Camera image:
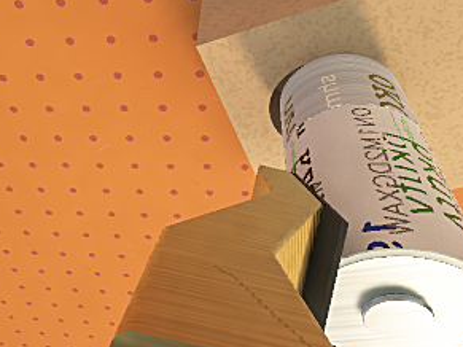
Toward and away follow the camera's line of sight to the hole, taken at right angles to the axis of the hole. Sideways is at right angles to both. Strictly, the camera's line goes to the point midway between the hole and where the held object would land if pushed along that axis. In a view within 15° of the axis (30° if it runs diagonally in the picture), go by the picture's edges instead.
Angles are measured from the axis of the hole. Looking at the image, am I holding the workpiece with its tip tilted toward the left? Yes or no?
No

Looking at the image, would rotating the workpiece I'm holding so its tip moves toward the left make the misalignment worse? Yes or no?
No

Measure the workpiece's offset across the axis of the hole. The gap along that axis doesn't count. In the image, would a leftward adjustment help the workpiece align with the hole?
Yes

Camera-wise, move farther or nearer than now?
Farther

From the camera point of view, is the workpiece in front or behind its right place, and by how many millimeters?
In front, 3 mm

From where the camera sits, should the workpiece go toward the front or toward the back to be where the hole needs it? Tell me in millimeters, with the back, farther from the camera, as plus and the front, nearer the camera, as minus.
+3 mm
